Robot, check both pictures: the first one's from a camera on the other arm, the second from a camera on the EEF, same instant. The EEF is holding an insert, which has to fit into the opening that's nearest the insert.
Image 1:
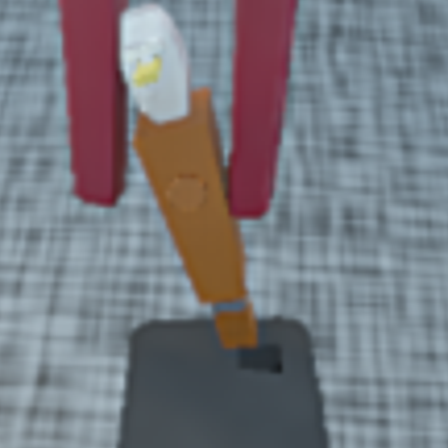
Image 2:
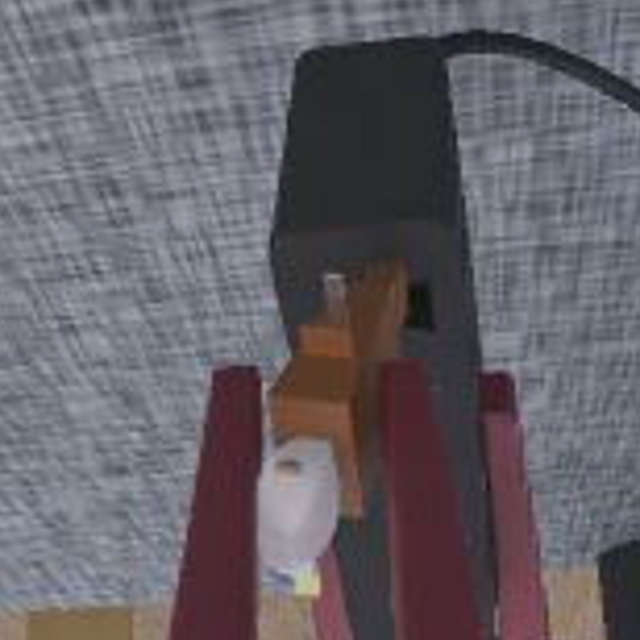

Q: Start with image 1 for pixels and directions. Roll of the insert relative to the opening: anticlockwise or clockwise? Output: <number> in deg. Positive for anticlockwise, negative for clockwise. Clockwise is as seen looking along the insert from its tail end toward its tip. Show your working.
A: Across its tip, its midline runs from (223, 340) to (257, 333)
Matched to the opening, that would run from (223, 341) to (257, 332)
So it's rolled about 2° clockwise
So: -2
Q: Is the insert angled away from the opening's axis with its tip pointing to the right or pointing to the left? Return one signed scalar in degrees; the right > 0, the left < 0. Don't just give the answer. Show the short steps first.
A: Tip at (240, 337)
30 mm back along its center line: (180, 139)
If it were straight, that would be at (233, 132)
The difference has a component of 53.2 px to the left
At about 7.59 px/mm, that's 53.2 / 7.59 = 7.0 mm
Its tail end leans asin(7.0 / 30) = 13° that way, so its tip points to the right
So: 13
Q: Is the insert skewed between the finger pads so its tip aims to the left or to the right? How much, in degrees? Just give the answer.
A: Right, 18 degrees
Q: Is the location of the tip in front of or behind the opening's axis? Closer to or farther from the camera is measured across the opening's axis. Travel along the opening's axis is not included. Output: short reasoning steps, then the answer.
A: Image 1: tip at (240, 337), opening at (259, 358)
Image 2: tip at (388, 281), opening at (411, 308)
Let g be the gap along the axis, d the offset away from image 1's camera, and s the offset to the right in image 1
s ≈ -2.6 mm
In image 1 it looks 3.0 mm out along the axis: 0.89 g + 0.45 d = 3.0
In image 2 it looks -3.5 mm out along the axis: 0.62 g - 0.78 d - 0.07 s = -3.5
Solving: g = 0.7 mm, d = 5.3 mm
So: Behind
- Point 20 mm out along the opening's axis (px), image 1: (256, 221)
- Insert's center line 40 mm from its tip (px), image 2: (300, 497)
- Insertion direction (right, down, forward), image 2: [0.19, -0.65, 0.73]
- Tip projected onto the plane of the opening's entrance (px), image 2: (389, 278)
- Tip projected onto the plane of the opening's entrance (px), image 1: (240, 341)
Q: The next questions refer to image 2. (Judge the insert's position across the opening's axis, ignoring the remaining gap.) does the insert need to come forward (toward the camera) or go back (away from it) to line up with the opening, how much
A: back, 5.0 mm
